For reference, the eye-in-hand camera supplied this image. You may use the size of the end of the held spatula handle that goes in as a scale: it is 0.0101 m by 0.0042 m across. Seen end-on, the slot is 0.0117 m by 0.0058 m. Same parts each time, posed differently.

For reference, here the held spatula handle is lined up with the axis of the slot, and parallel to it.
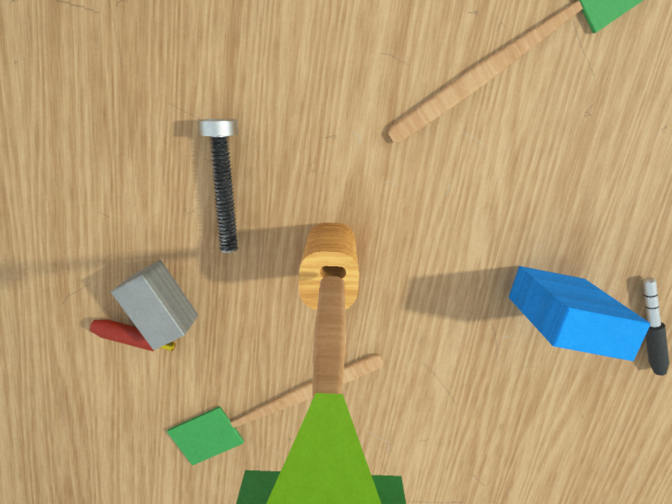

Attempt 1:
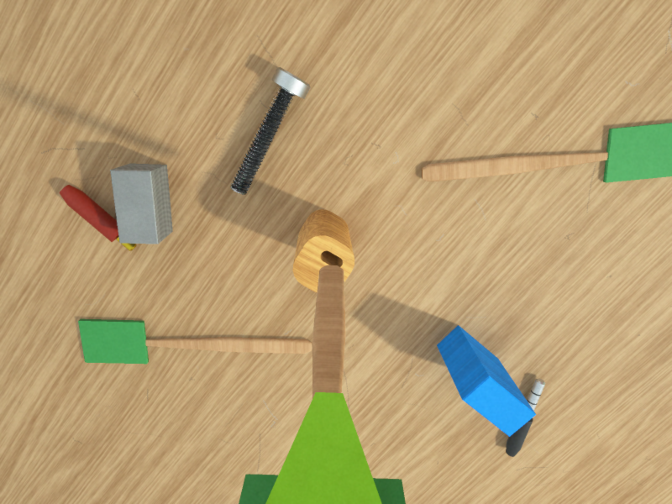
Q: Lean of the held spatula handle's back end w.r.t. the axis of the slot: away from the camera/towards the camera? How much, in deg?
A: 1.7° away
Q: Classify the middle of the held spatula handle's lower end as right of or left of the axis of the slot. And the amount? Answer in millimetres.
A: 0 mm
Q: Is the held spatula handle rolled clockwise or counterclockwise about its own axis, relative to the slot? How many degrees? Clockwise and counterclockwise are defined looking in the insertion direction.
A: 29.9° counterclockwise
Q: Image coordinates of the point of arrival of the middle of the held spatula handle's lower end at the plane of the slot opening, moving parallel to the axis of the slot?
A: (330, 248)

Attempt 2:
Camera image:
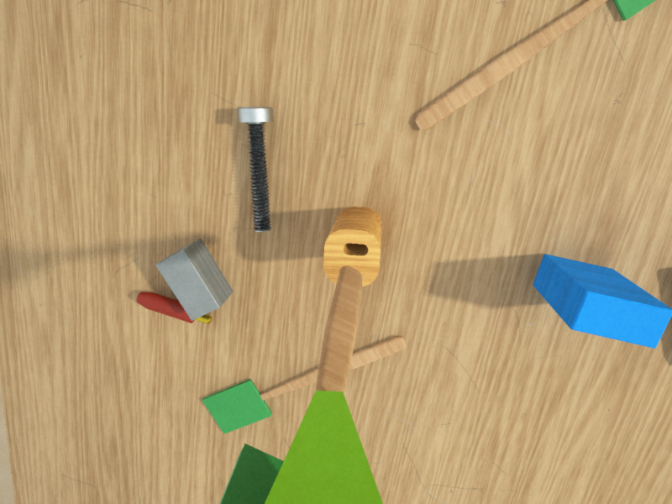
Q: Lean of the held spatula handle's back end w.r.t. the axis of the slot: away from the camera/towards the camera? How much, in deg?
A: 2.7° away
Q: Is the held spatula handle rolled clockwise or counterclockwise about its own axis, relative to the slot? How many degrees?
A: 24.2° clockwise
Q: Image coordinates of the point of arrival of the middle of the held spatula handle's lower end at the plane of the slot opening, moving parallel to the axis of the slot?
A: (355, 253)

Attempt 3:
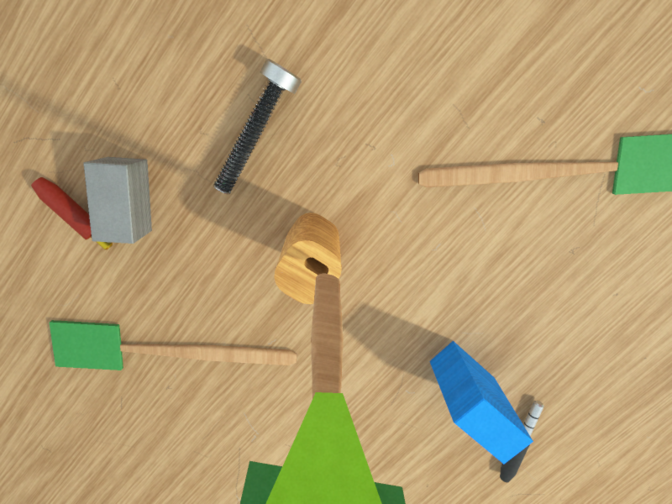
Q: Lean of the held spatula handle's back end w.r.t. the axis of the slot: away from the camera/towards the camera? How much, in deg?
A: 0.0°
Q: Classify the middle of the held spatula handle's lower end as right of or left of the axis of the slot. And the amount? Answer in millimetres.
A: 5 mm right
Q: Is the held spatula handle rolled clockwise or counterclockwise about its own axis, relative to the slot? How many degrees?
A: 20.9° counterclockwise
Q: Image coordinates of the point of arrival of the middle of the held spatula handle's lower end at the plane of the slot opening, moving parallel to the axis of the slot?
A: (327, 268)

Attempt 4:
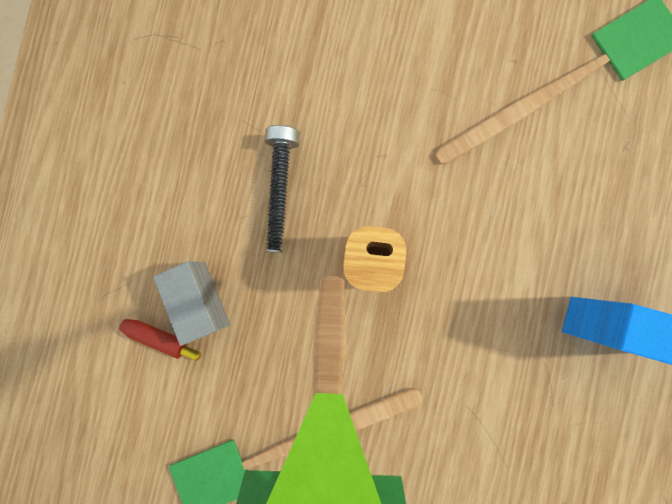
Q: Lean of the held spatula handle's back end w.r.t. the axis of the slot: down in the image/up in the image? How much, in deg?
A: 20.5° down
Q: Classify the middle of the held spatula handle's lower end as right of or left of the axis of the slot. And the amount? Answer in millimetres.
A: 20 mm left
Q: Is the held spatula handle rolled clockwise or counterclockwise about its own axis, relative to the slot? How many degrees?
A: 3.5° counterclockwise
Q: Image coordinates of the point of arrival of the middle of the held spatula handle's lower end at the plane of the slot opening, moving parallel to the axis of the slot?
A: (334, 278)

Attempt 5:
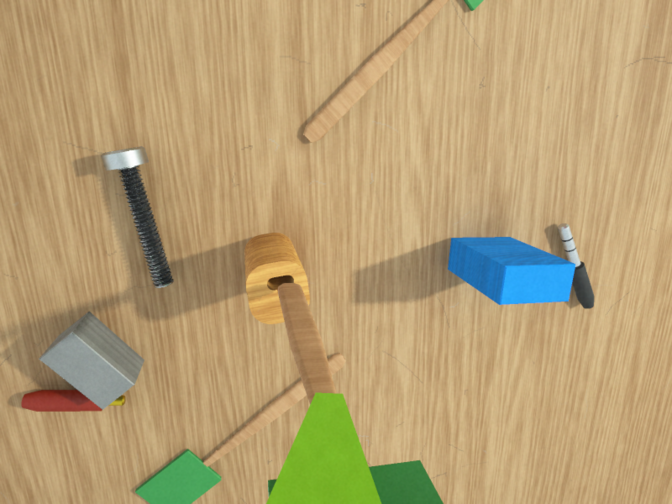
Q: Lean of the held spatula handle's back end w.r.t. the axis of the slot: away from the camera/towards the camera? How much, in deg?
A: 0.0°
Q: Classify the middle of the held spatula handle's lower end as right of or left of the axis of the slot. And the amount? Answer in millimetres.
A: 3 mm right
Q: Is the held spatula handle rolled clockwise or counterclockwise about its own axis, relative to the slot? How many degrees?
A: 8.8° clockwise
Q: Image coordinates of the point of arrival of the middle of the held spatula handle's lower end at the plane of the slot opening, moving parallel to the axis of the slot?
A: (287, 281)

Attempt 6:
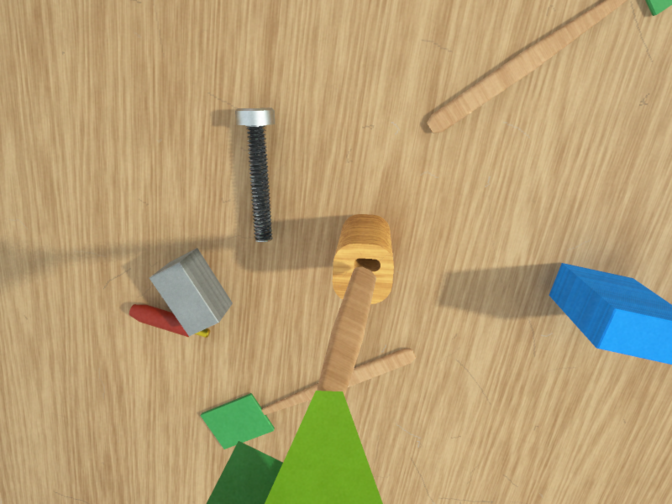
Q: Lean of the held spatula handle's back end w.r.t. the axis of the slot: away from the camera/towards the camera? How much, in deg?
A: 1.5° away
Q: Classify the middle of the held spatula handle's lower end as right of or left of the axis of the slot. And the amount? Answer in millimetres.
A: 0 mm
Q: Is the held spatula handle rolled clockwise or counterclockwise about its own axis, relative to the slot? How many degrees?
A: 22.1° clockwise
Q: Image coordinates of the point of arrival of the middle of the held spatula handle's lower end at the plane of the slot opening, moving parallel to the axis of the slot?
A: (366, 264)

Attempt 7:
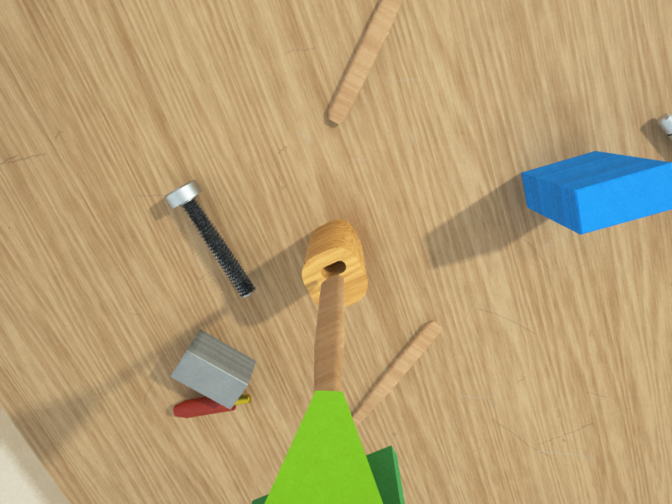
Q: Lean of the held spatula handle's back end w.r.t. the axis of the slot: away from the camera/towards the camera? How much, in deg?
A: 0.0°
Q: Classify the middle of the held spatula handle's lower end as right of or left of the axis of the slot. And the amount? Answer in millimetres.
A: 0 mm
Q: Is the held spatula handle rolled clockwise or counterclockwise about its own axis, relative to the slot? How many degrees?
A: 0.6° counterclockwise
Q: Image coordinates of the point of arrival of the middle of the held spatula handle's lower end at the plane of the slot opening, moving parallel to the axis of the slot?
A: (332, 271)
